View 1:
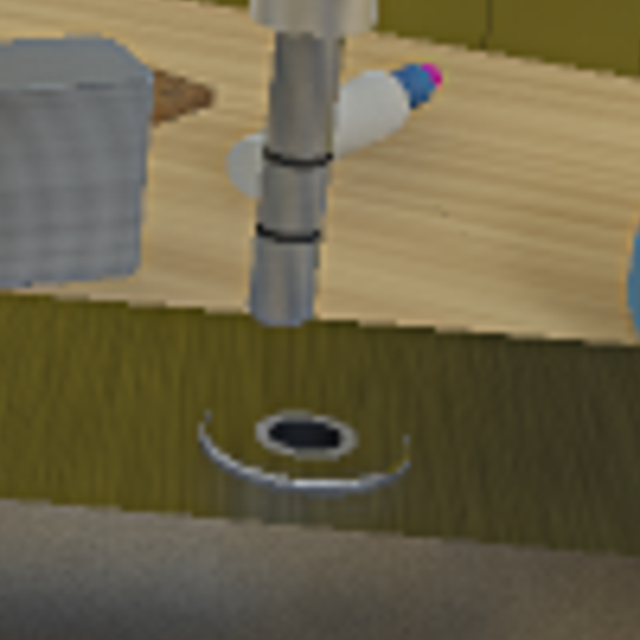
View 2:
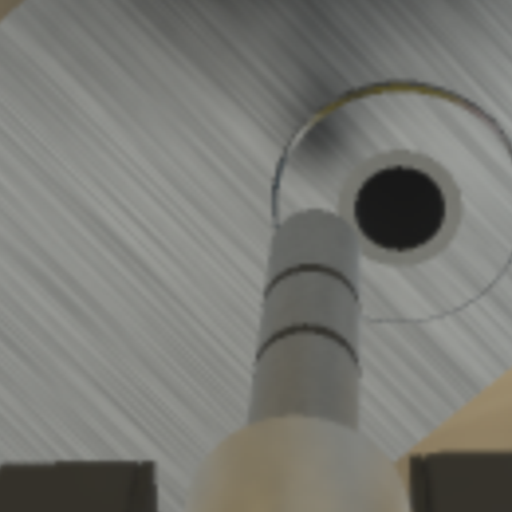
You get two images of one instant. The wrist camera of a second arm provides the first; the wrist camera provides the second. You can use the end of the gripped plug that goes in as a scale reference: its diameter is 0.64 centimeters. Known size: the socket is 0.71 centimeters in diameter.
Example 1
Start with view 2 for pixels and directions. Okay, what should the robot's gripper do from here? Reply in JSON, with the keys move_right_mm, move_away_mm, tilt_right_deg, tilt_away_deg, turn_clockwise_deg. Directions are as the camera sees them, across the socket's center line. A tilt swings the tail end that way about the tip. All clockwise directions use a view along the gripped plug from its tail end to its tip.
{"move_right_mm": 6.3, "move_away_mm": 1.7, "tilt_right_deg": 0, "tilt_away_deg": 0, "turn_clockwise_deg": 0}
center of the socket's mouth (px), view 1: [305, 435]
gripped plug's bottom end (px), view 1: [279, 318]
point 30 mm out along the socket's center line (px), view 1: [339, 139]
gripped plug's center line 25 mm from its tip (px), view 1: [306, 69]
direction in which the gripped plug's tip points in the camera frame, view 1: [-0.04, 0.90, 0.44]
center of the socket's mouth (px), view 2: [399, 208]
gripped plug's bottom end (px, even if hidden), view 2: [315, 244]
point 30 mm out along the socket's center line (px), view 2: [413, 438]
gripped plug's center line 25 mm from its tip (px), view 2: [301, 458]
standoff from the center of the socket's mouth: 10 mm
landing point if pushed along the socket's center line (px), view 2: [319, 187]
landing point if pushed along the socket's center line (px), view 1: [269, 408]
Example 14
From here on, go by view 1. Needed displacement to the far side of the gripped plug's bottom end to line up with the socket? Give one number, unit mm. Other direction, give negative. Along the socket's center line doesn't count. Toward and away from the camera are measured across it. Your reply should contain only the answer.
-5
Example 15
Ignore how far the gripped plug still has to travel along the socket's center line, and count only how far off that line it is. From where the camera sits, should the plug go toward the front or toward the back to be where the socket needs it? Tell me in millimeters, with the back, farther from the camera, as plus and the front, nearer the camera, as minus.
-5 mm
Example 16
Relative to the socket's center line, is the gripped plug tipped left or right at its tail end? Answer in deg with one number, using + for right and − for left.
0
